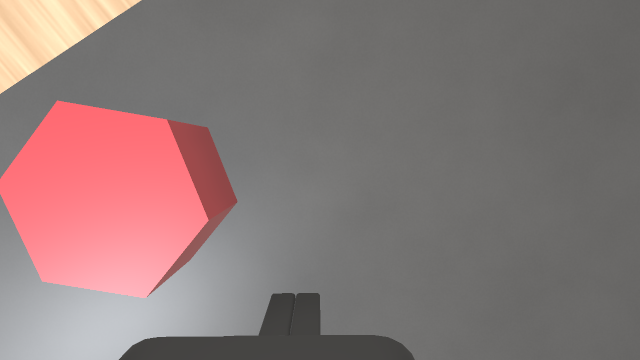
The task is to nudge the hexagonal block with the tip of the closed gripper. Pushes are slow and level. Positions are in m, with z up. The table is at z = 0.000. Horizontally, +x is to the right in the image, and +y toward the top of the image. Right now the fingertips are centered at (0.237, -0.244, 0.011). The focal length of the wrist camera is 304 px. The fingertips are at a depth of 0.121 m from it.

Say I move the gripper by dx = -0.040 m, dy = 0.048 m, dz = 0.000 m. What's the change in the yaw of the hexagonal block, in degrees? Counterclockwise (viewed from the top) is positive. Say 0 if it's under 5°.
22
